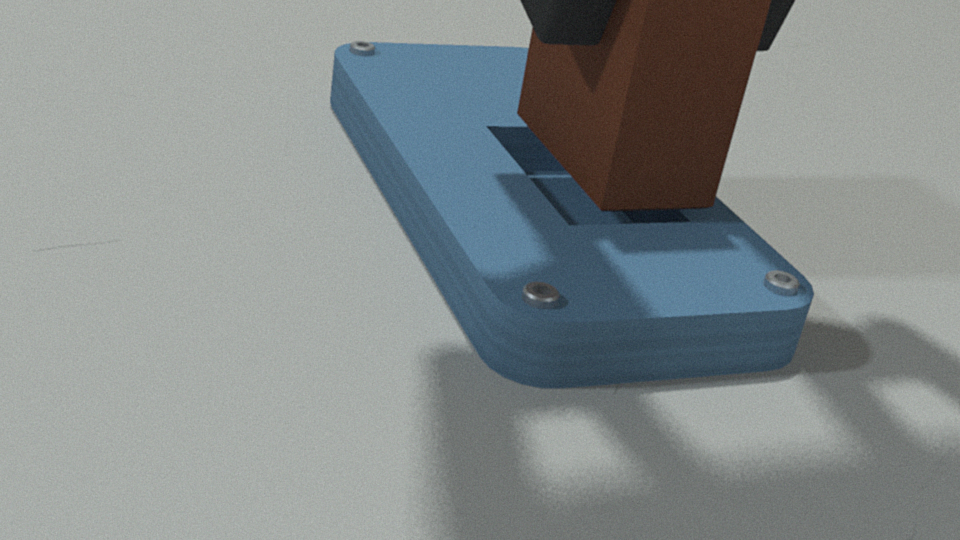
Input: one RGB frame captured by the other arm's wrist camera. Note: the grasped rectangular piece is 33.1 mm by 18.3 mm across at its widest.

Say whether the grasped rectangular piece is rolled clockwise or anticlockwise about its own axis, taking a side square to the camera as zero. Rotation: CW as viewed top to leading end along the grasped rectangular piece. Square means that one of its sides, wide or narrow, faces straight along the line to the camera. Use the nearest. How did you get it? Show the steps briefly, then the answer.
Across its leading end, its midline runs from (558, 162) to (656, 160)
Square to the camera, that would run from (554, 149) to (662, 173)
So it's rolled about 30° anticlockwise
Answer: Anticlockwise
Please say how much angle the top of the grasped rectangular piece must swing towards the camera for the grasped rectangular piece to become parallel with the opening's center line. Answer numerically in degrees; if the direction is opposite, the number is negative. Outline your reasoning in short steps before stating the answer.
If it were straight, the grasped rectangular piece would be seen about 68° from end-on
It's seen about 67° from end-on
Its top leans 68 - 67 = 1° nearer to the camera, so its leading end points further from the camera
Answer: -1
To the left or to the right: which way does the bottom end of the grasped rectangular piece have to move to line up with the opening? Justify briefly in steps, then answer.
Leading end at (608, 161), opening at (582, 171)
Gap along the axis ≈ 1.5 mm
Pushed straight in, it lands at (606, 170)
Its miss has a component of 23.3 px to the right
Scale that way ≈ 6.5 px/mm
Offset = 23.3 / 6.5 = 3.6 mm
Answer: Left
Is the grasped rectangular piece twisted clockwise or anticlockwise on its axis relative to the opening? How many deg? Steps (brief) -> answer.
Across its leading end, its midline runs from (558, 162) to (656, 160)
Matched to the opening, that would run from (558, 162) to (656, 160)
So it's rolled about 0°
Answer: 0°
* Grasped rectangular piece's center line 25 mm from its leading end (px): (644, 4)
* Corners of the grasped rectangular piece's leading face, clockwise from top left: (521, 119), (614, 119), (705, 208), (601, 211)
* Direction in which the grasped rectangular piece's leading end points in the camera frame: [-0.15, 0.86, 0.49]
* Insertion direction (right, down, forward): [-0.15, 0.87, 0.48]
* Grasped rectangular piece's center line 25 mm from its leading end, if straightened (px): (643, 3)
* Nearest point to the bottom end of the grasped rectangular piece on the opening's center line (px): (584, 162)
